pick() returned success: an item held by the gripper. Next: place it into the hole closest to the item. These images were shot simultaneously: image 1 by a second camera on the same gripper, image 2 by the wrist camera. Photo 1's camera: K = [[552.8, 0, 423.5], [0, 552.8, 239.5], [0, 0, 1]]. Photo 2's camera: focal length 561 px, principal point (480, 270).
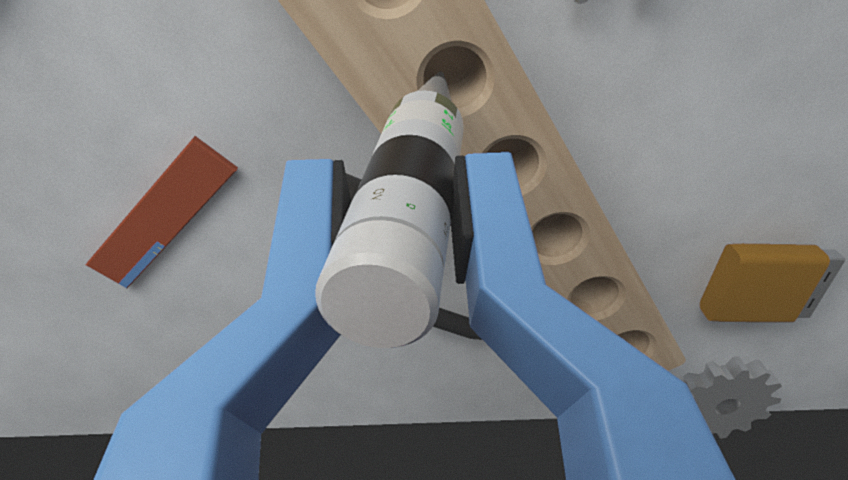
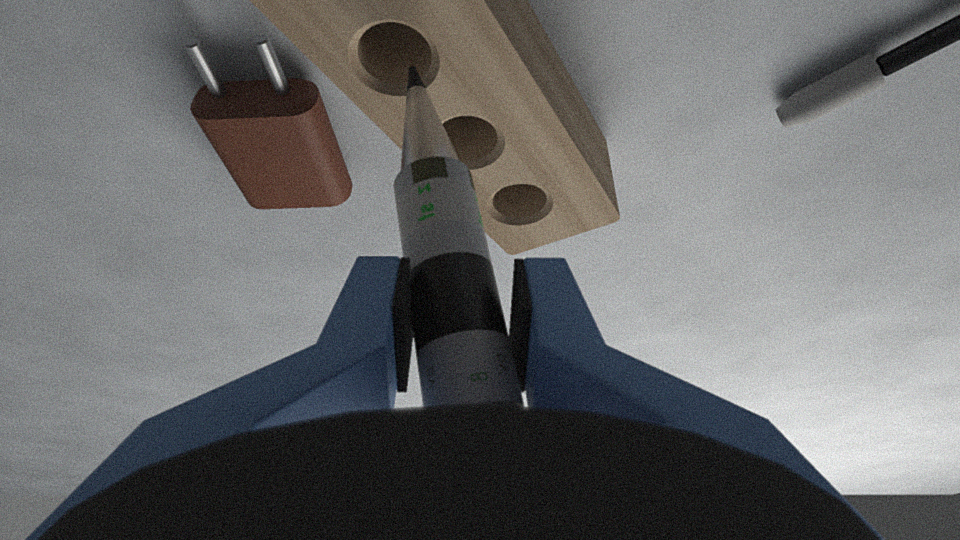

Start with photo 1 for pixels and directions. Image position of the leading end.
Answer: (440, 74)

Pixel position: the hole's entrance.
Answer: (455, 80)

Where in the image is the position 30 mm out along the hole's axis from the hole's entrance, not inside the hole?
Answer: (469, 126)

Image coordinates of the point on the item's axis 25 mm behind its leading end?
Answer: (430, 110)

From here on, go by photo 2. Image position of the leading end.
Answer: (412, 68)

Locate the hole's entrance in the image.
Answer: (394, 60)

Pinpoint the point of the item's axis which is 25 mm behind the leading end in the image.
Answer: (426, 148)

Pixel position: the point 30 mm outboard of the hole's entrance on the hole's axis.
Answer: (384, 158)

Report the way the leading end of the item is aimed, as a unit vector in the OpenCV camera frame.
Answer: [-0.18, -0.85, 0.50]

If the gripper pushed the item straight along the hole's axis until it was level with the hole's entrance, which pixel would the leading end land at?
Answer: (412, 67)

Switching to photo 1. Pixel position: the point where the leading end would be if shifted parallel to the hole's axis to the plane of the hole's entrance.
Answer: (440, 74)

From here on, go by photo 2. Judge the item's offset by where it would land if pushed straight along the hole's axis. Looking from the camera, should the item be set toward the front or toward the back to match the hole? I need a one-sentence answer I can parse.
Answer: It should be set toward the front.

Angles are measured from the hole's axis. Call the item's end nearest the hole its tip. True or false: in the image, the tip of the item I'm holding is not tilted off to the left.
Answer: False

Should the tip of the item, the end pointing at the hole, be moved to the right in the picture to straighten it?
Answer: Yes
